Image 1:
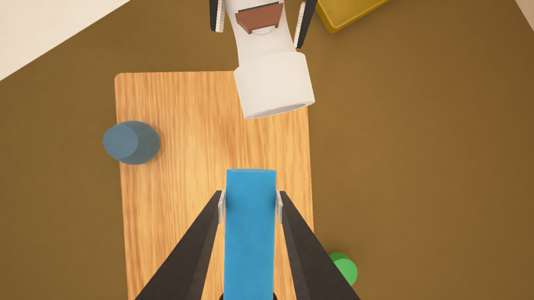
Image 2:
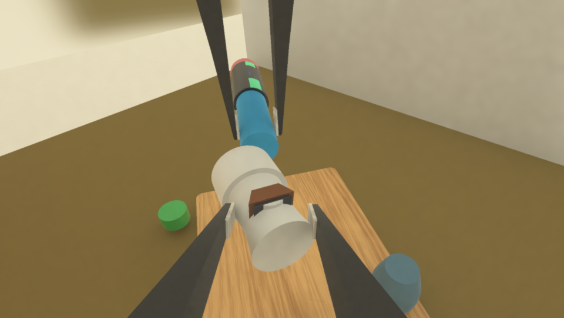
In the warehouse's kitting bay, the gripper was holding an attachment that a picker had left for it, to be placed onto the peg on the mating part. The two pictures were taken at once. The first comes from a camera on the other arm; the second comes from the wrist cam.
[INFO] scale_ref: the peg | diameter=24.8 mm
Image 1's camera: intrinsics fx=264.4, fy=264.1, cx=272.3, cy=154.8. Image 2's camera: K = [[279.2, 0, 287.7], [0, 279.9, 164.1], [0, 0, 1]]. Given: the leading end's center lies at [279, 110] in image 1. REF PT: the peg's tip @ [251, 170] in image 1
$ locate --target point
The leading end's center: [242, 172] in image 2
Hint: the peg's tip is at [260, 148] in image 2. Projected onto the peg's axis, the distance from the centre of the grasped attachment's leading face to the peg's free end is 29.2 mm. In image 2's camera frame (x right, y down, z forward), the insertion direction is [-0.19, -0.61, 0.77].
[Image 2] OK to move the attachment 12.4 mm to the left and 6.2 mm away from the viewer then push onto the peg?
Not yet. That move goes the wrong way. Tilt the attachment's rear end 15° to the left, pivoting on its leading end. Move the attachment 12.4 mm to the right and 6.2 mm away from the viewer. Then slide it straight on.
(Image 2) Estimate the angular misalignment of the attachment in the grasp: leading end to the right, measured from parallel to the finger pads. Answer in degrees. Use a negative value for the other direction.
-24
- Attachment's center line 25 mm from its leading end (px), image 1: [267, 58]
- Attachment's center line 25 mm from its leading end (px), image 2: [258, 201]
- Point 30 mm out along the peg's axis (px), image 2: [265, 178]
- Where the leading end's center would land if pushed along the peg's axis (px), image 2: [239, 143]
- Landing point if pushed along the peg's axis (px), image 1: [277, 171]
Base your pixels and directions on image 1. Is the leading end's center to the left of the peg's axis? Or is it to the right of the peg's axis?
Right
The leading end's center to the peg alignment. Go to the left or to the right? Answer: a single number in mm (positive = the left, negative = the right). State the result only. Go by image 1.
12.9
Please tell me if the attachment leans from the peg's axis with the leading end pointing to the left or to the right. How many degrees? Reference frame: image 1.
Right, 15°
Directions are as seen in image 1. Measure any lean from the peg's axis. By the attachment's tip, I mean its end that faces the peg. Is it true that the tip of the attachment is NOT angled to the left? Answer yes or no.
yes
